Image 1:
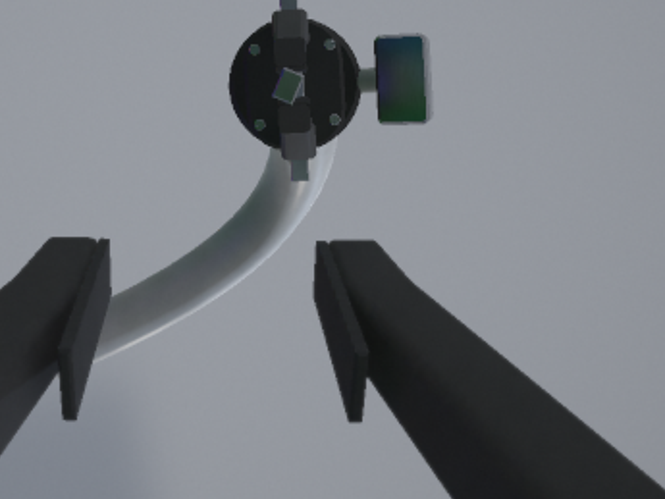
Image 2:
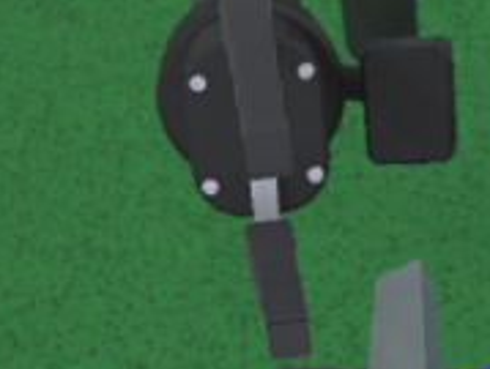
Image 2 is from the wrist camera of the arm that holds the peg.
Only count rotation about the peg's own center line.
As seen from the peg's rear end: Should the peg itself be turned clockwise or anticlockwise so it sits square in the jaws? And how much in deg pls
27° clockwise

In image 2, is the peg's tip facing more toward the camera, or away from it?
away
